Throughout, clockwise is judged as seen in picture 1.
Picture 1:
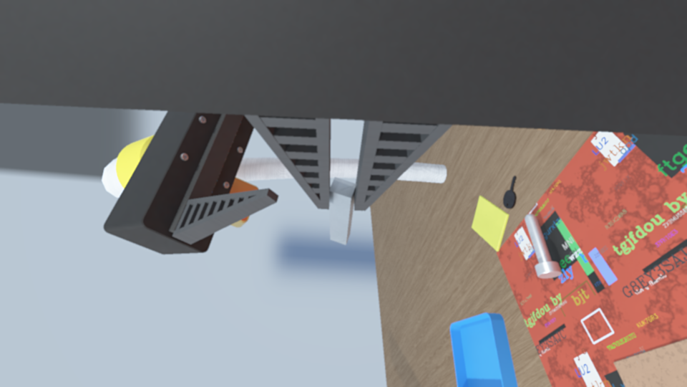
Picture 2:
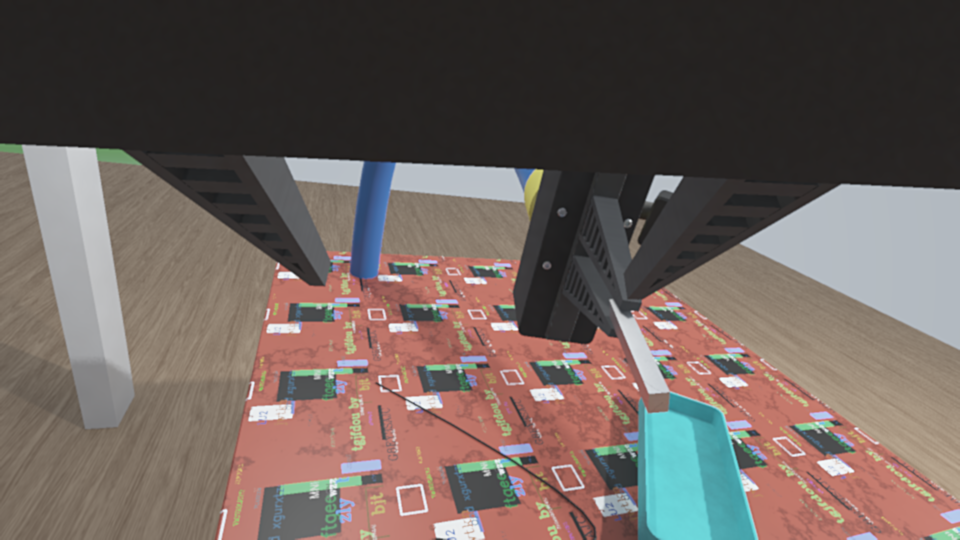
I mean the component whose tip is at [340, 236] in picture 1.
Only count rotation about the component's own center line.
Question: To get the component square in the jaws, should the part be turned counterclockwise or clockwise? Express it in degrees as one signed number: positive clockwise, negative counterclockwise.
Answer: -18
